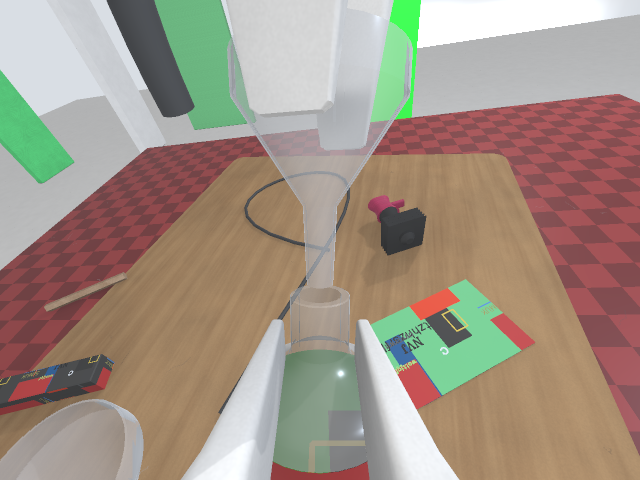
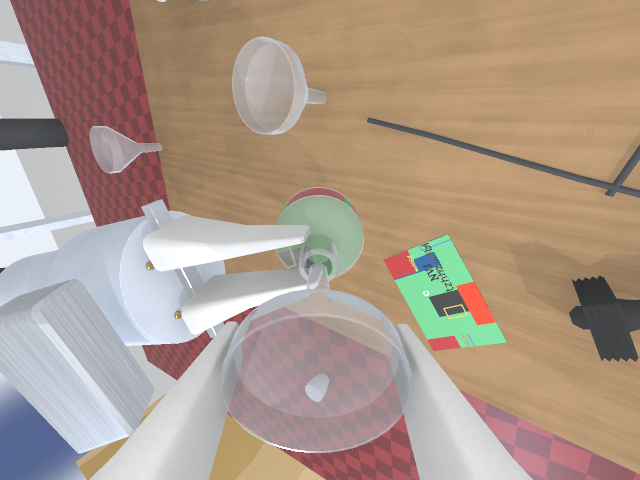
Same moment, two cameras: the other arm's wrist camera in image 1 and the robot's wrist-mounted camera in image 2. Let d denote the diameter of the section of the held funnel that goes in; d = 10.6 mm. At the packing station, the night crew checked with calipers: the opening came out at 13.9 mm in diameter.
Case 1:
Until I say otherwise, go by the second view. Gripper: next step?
It's lined up and straight, so push it straight in.
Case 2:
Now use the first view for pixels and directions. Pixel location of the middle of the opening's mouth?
[319, 294]
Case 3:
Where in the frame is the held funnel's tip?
[319, 283]
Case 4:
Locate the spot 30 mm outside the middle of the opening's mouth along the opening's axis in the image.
[319, 201]
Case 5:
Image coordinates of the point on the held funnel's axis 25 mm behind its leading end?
[319, 206]
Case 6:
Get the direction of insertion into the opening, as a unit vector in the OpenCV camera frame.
[0.00, 0.98, 0.18]
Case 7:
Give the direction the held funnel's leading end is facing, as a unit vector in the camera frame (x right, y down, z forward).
[0.00, 0.98, 0.18]
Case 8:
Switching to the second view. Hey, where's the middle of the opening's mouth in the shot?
[318, 267]
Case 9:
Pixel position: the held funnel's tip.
[318, 270]
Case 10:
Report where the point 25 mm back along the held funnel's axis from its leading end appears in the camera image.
[317, 301]
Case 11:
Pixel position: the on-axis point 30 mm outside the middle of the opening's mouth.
[317, 303]
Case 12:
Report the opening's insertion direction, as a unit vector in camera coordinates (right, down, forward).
[0.00, -0.38, 0.93]
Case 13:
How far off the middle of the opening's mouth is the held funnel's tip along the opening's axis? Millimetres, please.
3.6 mm
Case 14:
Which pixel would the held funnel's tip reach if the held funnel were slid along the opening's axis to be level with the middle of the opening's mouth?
[318, 267]
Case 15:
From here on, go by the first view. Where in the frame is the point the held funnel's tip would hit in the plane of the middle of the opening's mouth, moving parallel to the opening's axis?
[319, 294]
